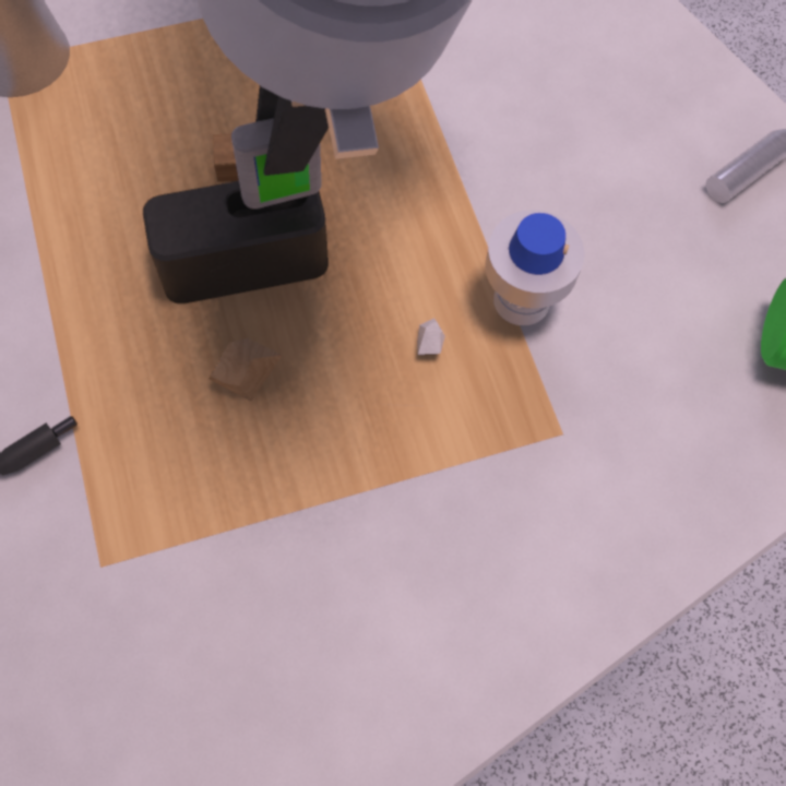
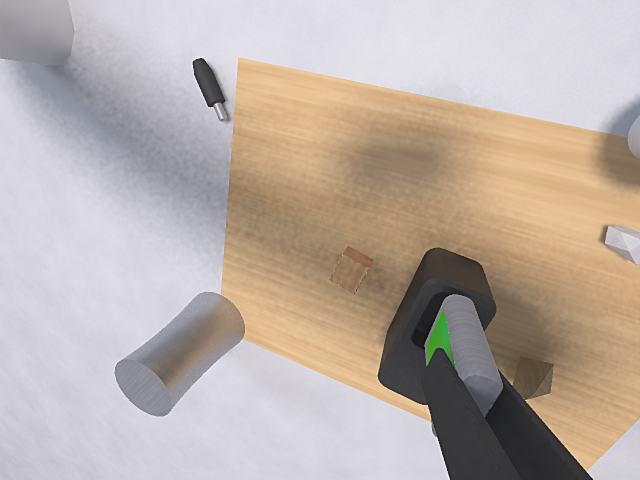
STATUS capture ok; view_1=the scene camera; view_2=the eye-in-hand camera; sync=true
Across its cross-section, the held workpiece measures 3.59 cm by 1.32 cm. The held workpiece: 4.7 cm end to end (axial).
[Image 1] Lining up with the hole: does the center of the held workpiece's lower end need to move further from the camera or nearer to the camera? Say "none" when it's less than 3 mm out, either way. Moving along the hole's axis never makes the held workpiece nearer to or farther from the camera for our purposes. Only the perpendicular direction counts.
none
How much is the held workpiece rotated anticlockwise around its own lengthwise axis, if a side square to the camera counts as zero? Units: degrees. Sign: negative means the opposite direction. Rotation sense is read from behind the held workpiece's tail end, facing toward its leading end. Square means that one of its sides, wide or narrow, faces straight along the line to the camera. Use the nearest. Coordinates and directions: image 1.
+10
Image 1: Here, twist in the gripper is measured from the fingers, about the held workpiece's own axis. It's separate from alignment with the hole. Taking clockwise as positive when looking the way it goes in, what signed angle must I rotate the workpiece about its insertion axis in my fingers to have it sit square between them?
6°
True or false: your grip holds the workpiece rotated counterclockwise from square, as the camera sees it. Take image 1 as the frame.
True
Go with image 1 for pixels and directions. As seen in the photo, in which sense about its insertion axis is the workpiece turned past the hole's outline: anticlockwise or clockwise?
anticlockwise
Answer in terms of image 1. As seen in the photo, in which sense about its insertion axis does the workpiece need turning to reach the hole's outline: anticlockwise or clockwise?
clockwise
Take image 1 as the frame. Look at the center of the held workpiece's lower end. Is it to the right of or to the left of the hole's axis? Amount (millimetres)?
7.3 mm right
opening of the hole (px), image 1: [266, 198]
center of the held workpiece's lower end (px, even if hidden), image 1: [281, 189]
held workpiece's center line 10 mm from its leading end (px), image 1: [280, 178]
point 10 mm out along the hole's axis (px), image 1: [264, 185]
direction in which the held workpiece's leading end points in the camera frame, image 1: [-0.05, 0.32, 0.94]
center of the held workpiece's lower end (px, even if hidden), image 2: [447, 325]
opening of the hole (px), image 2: [435, 323]
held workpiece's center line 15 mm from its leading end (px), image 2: [452, 347]
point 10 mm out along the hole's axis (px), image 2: [435, 336]
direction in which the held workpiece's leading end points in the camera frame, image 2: [0.25, -0.37, 0.90]
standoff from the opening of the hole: 8.3 mm
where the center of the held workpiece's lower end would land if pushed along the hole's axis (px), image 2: [447, 315]
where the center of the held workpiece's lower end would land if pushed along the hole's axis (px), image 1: [283, 200]
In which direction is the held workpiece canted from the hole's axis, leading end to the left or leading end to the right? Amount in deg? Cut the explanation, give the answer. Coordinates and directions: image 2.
4° left
